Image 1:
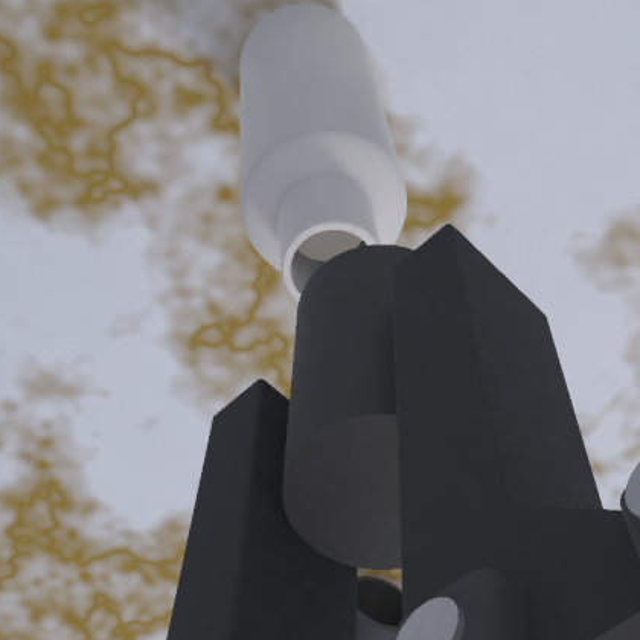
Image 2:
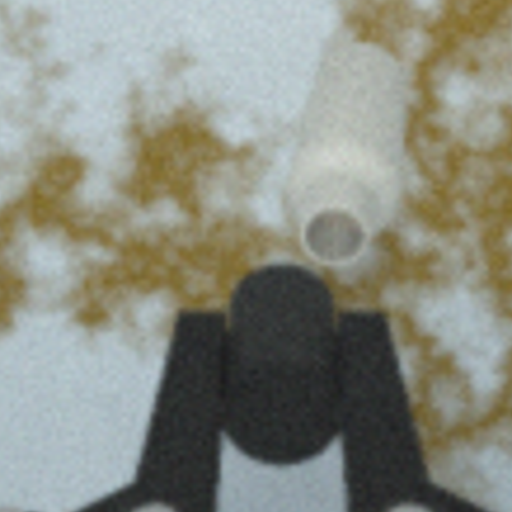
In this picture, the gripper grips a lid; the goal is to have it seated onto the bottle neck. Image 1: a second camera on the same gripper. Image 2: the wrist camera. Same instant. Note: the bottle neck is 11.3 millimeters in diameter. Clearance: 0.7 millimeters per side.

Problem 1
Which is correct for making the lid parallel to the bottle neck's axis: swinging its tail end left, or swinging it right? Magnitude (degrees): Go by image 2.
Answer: left, 7°

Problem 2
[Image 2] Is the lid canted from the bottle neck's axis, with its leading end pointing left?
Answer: yes

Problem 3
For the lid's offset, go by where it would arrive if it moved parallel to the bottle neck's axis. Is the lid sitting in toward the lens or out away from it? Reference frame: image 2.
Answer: out

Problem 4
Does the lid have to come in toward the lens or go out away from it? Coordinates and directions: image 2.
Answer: in
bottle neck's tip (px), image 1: [333, 269]
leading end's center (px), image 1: [380, 316]
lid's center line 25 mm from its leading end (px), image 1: [382, 486]
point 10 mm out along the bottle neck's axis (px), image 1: [338, 311]
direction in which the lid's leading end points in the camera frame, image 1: [0.02, -0.58, 0.81]
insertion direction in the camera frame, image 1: [-0.06, -0.51, 0.86]
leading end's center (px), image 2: [281, 310]
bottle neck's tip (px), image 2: [334, 236]
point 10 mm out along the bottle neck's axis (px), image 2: [329, 265]
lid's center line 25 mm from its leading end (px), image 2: [281, 409]
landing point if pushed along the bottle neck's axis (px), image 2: [297, 243]
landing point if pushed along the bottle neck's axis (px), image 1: [362, 223]
